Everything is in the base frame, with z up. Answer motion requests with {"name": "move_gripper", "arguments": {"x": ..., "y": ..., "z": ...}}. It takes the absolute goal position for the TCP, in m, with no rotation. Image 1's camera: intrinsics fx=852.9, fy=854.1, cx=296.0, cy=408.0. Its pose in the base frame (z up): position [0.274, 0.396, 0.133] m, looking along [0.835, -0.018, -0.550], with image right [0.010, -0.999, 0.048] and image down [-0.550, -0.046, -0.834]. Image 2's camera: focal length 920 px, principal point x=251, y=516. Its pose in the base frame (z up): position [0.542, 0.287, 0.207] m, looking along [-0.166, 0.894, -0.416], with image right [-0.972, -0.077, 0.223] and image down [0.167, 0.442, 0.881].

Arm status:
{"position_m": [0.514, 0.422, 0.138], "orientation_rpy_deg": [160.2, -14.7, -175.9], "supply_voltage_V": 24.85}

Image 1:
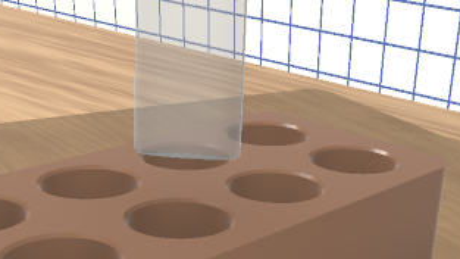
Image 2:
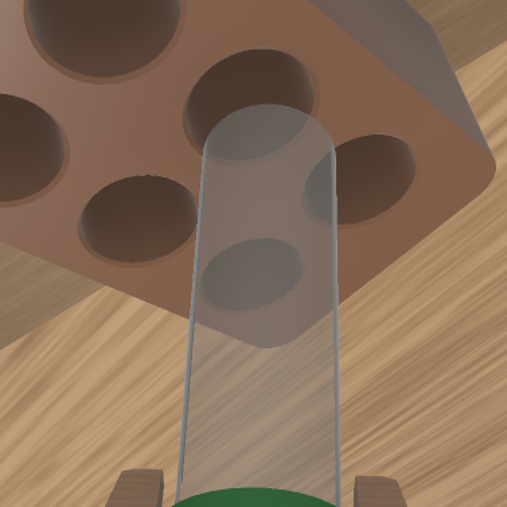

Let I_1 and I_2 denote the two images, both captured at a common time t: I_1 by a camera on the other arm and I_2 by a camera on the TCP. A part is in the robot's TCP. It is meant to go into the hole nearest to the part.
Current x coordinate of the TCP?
0.514
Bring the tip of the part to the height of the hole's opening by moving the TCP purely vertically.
{"name": "move_gripper", "arguments": {"x": 0.514, "y": 0.422, "z": 0.121}}
